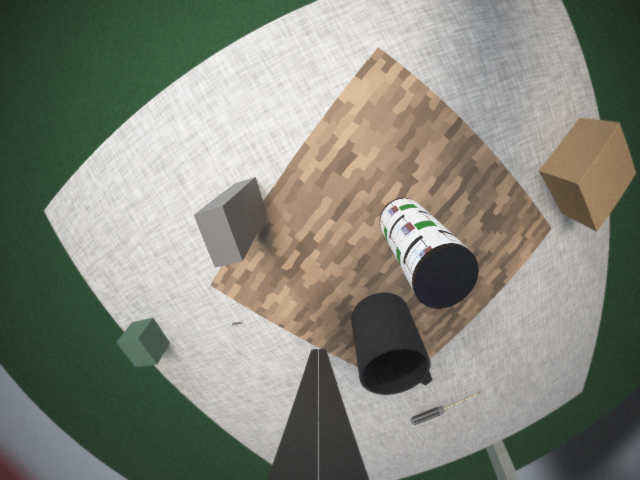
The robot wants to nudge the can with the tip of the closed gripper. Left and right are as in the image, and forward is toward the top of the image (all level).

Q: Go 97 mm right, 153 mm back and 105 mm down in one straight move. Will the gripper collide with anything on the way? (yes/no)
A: no
